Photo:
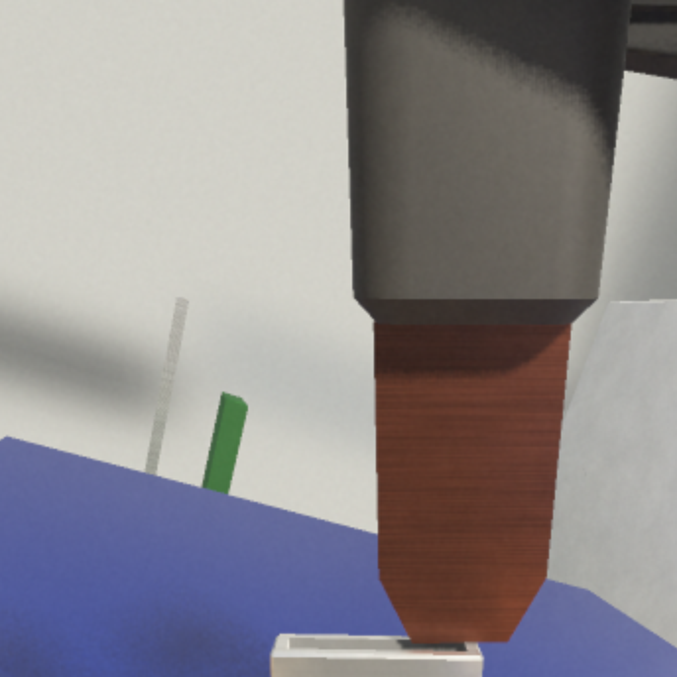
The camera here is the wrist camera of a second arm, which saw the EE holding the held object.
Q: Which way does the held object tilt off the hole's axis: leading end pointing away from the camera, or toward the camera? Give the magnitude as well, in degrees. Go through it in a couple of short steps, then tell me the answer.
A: If it were straight, the held object would be seen about 71° from end-on
It's seen about 64° from end-on
Its back end leans 71 - 64 = 7° toward the camera, so its leading end points away from the camera
Answer: 7 degrees away
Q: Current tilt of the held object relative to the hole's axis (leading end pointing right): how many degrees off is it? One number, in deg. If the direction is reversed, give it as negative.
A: +2
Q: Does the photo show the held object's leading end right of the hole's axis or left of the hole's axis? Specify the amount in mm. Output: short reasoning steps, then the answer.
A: Leading end at x=459, y=641, hole at x=377, y=644
Gap along the axis ≈ 0.4 mm
Pushed straight in, it lands at x=459, y=644
Its miss has a component of 81.8 px right
Scale that way ≈ 8.76 px/mm
Offset = 81.8 / 8.76 = 9.3 mm
Answer: 9.3 mm right
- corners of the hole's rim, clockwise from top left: x=289, y=637, x=463, y=640, x=467, y=651, x=286, y=648
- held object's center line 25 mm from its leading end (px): x=468, y=411
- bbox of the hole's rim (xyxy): [286, 637, 467, 651]
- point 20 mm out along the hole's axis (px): x=382, y=461
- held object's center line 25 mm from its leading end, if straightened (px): x=476, y=408
